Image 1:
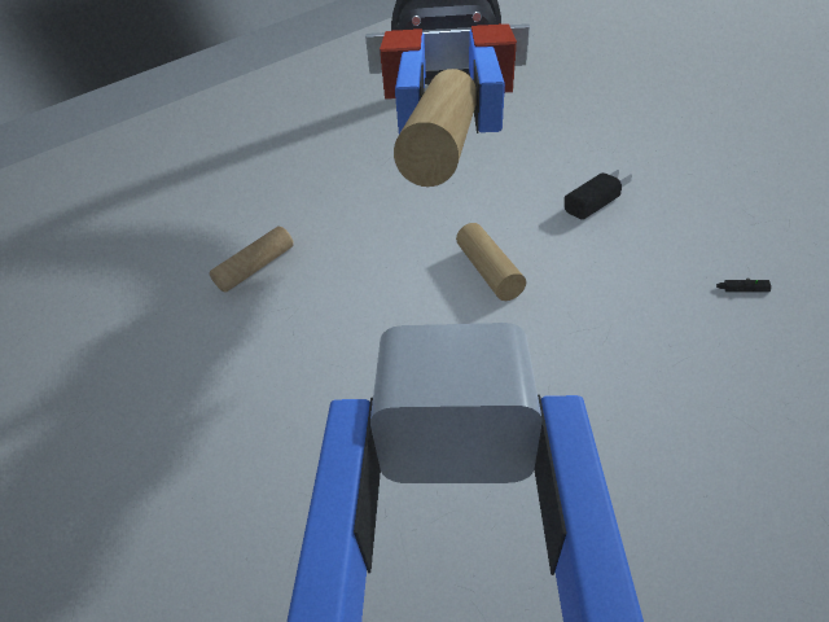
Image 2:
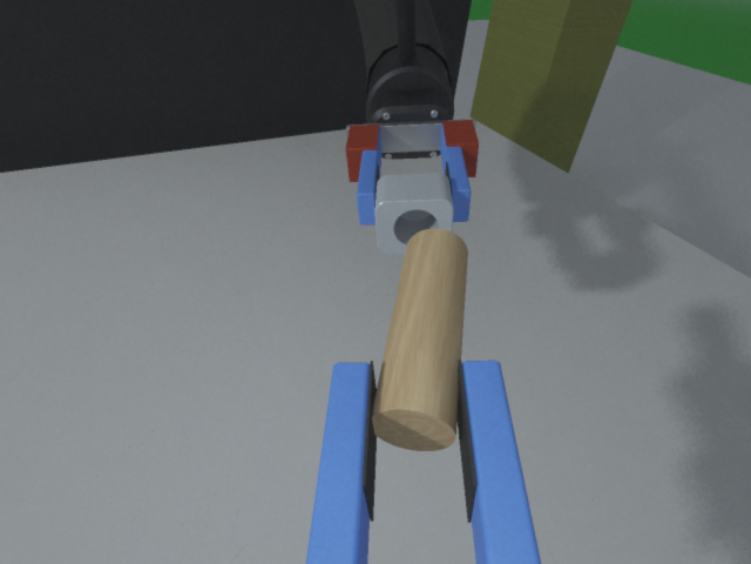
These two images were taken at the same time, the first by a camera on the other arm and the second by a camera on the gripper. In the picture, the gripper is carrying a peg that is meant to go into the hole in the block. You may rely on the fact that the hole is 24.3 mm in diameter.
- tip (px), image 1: (425, 155)
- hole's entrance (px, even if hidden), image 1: (449, 365)
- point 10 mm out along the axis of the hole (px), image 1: (449, 341)
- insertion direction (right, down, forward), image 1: [-0.04, 0.67, -0.74]
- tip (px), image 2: (436, 252)
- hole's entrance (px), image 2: (416, 228)
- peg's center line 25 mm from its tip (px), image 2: (429, 301)
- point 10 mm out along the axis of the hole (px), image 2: (416, 239)
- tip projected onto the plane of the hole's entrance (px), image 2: (428, 168)
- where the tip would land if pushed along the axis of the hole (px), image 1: (421, 271)
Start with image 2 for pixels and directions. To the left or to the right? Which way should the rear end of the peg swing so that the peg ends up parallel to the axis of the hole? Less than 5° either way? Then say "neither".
right
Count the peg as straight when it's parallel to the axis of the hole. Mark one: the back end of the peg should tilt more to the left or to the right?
right
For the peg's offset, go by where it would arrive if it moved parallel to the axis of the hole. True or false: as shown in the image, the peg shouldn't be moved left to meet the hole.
False
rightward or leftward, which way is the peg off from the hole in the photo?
rightward
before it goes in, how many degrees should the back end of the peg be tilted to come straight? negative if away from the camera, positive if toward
+3°
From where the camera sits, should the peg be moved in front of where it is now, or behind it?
behind
